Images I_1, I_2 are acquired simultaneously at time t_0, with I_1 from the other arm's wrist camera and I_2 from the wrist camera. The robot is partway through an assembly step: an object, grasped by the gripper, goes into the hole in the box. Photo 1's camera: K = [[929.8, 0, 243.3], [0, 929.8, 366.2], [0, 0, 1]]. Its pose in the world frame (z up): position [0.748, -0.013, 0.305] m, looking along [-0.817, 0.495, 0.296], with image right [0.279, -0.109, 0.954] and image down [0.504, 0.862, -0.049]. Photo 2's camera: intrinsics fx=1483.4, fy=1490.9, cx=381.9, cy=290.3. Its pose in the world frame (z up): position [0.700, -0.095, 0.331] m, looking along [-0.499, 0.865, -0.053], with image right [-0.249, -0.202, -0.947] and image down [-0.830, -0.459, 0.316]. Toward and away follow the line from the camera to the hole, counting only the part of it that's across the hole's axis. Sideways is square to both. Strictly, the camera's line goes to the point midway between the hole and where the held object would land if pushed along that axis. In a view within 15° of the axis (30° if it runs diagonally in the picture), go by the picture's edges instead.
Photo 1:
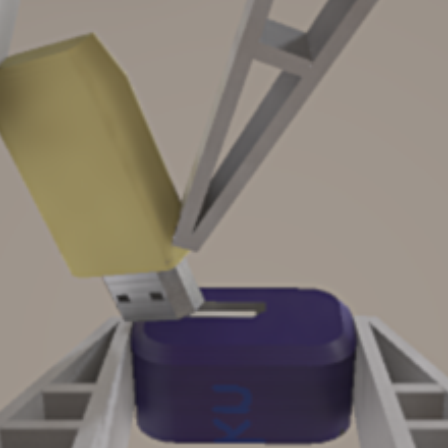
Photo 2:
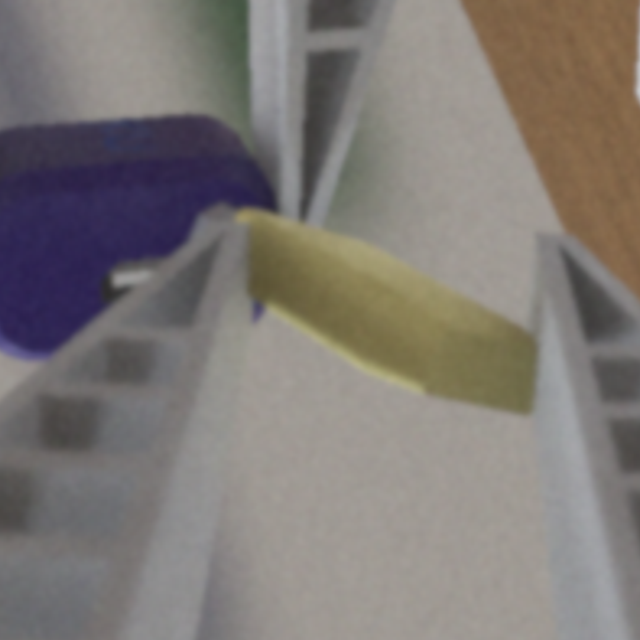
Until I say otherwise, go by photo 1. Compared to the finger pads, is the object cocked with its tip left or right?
Right
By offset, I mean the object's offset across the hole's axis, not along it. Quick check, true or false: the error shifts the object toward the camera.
True
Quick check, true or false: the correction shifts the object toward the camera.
False
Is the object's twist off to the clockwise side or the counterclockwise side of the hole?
clockwise
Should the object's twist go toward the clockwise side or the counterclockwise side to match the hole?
counterclockwise
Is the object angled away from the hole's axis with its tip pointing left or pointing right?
Right
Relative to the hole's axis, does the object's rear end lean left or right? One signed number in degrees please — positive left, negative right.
20
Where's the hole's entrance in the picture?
(219, 309)
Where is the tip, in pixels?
(159, 313)
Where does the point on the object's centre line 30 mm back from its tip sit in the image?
(70, 124)
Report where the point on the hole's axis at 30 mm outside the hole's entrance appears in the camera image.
(216, 114)
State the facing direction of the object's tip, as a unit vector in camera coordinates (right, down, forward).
[0.34, 0.80, 0.50]
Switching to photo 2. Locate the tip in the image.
(247, 231)
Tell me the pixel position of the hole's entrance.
(166, 277)
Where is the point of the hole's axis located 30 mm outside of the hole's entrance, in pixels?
(226, 412)
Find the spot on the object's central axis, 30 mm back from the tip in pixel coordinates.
(422, 333)
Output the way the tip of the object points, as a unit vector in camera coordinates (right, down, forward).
[-0.61, -0.35, 0.71]
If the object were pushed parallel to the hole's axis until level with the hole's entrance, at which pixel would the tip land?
(242, 223)
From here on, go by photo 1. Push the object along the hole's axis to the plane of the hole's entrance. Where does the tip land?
(159, 326)
